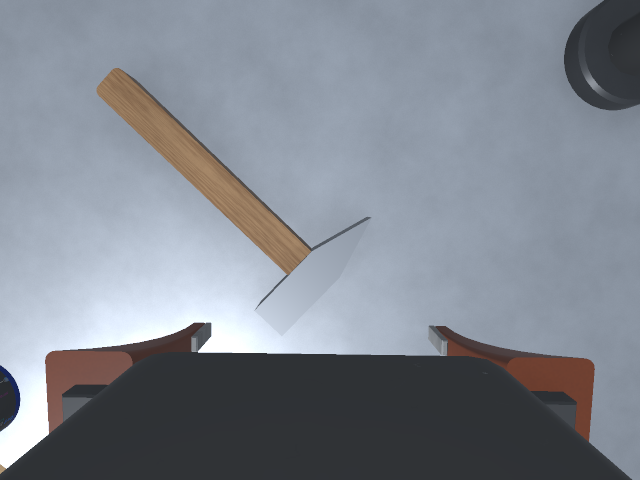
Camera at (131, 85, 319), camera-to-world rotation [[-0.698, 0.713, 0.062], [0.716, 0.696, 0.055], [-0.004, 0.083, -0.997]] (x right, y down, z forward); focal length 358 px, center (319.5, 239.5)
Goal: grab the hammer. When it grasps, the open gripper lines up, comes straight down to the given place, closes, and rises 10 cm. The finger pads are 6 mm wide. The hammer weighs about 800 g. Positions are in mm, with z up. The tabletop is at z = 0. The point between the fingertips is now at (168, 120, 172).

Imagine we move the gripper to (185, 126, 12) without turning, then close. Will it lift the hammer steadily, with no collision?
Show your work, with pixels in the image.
Open fingertips: (259, 287) and (364, 289)
Their height above the table: 12 mm
Way in: clear.
The fingers overlap it by 19 mm from their tips.
Width at the pads: 43 mm
Once gripped, the pads press on it about 30° from head-on.
Weight: about 800 g
Center of mass: (299, 267), 19 mm horizontally from the middle of where it's gripped
That's more twist than the pads can resist.
Answer: No.

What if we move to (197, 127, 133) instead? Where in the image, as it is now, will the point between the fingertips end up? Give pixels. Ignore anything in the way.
(291, 353)

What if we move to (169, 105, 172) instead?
(293, 309)

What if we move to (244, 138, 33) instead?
(271, 353)

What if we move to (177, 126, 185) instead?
(313, 369)

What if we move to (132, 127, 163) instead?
(389, 278)

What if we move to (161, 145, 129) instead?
(362, 327)

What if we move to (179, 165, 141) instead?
(368, 385)

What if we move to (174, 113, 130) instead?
(303, 304)
